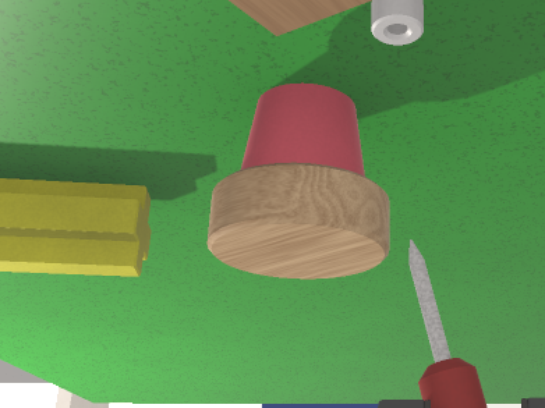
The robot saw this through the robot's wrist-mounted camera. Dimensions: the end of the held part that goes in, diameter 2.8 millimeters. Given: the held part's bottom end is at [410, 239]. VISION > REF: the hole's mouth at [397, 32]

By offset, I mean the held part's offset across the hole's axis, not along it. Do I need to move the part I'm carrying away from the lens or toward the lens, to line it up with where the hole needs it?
I need to move it toward the lens.
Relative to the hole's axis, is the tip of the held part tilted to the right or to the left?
Left
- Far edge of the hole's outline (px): [397, 37]
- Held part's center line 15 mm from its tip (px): [432, 321]
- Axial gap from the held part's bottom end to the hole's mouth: 27 mm
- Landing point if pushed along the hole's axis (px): [410, 104]
